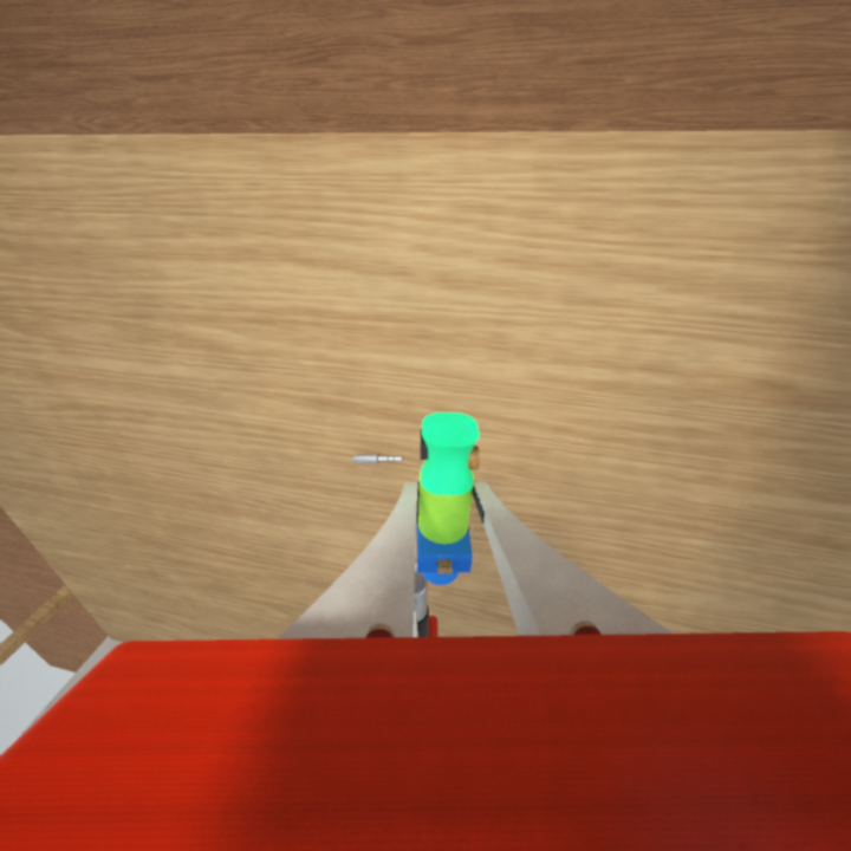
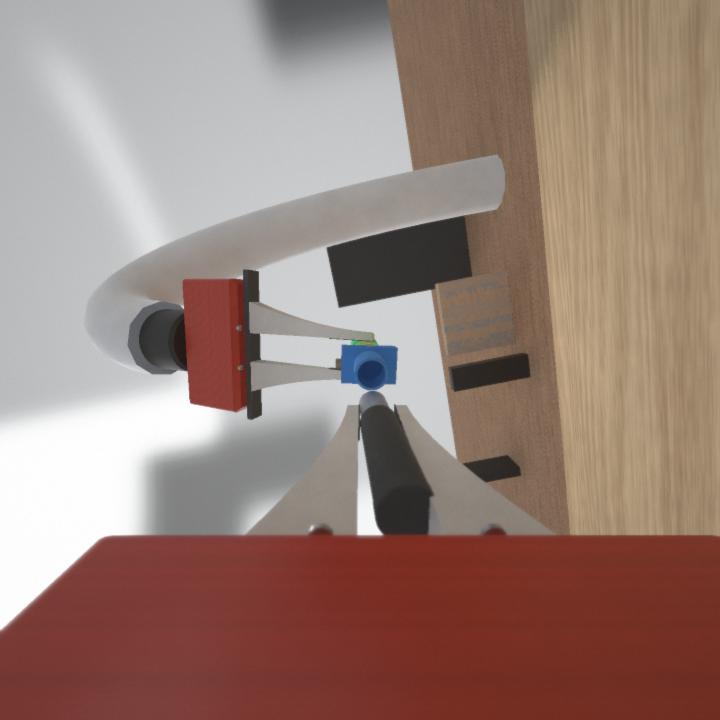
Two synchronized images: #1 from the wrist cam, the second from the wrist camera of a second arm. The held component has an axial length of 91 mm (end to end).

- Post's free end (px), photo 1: [413, 582]
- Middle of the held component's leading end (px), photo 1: [439, 568]
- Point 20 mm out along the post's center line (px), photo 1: [413, 560]
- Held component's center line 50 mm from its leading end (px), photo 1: [444, 501]
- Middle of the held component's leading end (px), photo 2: [371, 374]
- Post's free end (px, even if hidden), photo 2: [372, 403]
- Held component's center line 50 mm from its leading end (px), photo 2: [366, 358]
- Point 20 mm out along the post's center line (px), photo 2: [369, 393]
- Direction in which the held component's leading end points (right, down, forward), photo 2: [0.04, 0.20, -0.98]
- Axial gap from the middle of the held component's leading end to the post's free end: 12.9 mm
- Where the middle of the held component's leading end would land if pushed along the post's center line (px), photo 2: [373, 379]
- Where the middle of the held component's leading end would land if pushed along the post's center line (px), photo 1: [439, 582]
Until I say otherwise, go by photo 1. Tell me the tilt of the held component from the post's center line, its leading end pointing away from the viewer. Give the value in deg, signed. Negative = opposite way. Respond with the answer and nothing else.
-1.4
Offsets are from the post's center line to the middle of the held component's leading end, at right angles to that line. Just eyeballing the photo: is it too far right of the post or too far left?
It's too far right.
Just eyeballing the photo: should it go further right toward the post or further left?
It should go further left.
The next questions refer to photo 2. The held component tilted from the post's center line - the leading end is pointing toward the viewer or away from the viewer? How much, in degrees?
0.0°
